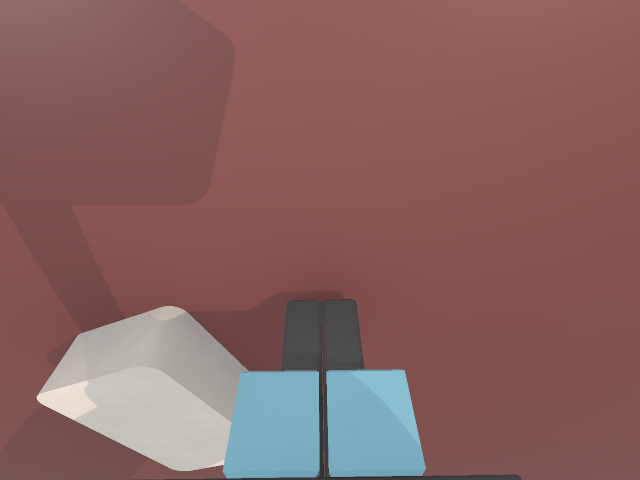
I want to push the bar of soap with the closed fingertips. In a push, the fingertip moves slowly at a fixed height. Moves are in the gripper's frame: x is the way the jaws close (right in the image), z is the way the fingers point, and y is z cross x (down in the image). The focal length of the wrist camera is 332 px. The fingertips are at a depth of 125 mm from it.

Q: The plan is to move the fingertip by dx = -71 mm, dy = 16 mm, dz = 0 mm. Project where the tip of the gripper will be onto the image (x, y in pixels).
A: (147, 339)

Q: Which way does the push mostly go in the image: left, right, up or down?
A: left

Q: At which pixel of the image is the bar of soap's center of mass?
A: (178, 399)

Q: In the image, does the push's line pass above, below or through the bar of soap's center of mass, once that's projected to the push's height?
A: Above it

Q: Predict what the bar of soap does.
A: It slides, and turns counterclockwise by about 30° (seen from above).
